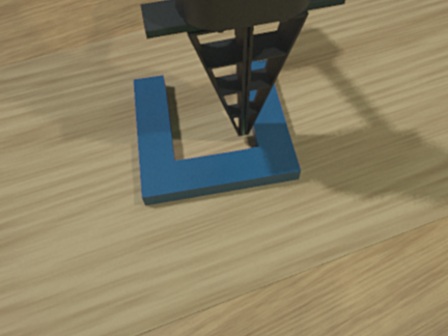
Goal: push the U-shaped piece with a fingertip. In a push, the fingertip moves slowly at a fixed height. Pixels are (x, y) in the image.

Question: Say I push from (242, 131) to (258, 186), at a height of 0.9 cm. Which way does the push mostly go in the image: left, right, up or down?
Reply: down

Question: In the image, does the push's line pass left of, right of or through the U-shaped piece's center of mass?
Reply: Right of it

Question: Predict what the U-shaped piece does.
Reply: It slides, and turns clockwise by about 15° (seen from above).
